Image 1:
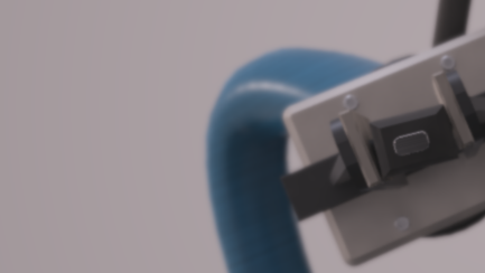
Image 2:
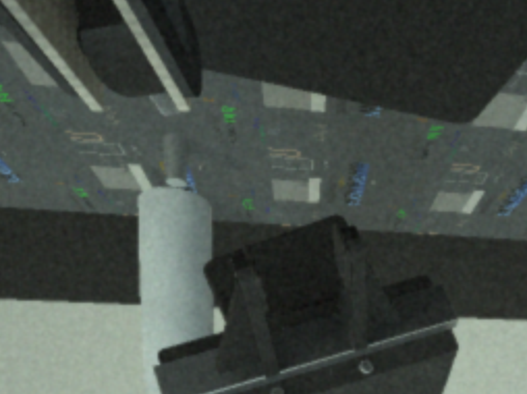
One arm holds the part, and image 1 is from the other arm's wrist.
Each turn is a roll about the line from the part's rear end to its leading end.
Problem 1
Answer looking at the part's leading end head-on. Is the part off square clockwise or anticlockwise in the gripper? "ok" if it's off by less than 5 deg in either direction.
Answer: Clockwise
